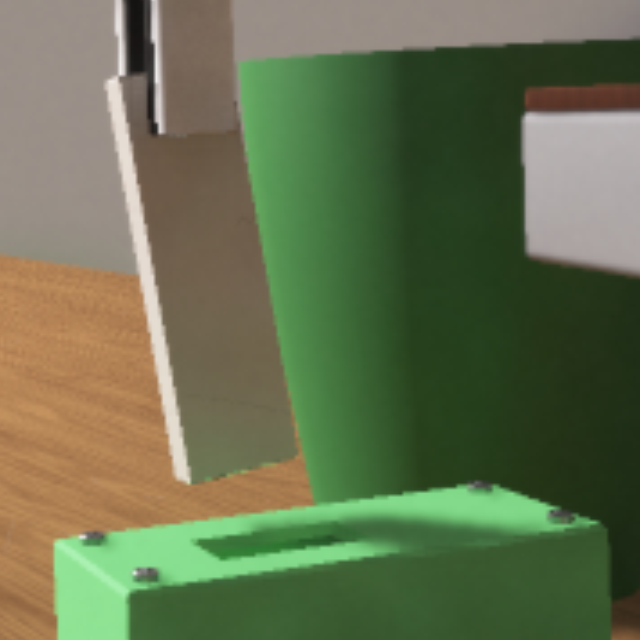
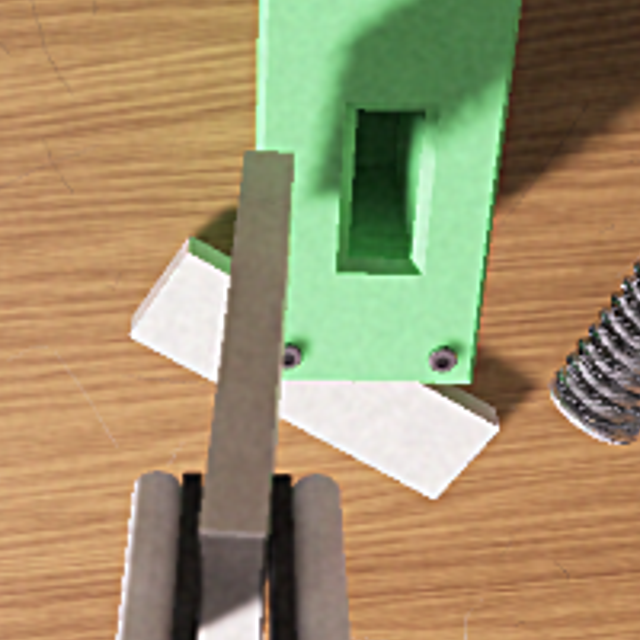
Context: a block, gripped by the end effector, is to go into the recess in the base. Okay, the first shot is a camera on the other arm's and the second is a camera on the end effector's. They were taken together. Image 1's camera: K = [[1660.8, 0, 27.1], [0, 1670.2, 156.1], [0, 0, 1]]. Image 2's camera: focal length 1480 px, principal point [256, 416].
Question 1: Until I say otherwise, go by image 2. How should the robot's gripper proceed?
Swing the block's tail end 4° to the right and 6° toward the viewer, pivoting on its tip. Move the block 17.3 mm to the right and 2.7 mm away from the viewer. Then push it straight in.
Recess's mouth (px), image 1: [280, 540]
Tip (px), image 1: [237, 468]
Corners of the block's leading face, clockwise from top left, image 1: [176, 479], [282, 452], [299, 457], [191, 485]
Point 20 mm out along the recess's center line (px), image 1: [275, 422]
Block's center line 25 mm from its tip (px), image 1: [213, 331]
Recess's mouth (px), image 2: [386, 192]
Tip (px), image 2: [267, 213]
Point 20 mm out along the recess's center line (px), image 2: [396, 258]
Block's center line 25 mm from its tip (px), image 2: [257, 323]
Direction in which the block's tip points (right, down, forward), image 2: [0.06, -0.67, 0.74]
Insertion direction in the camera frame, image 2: [0.00, -0.58, 0.82]
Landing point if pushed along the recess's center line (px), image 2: [267, 186]
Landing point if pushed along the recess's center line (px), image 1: [239, 516]

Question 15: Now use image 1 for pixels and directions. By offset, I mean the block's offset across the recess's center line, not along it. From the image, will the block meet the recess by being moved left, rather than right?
No

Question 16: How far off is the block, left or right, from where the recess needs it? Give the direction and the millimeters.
6.9 mm left
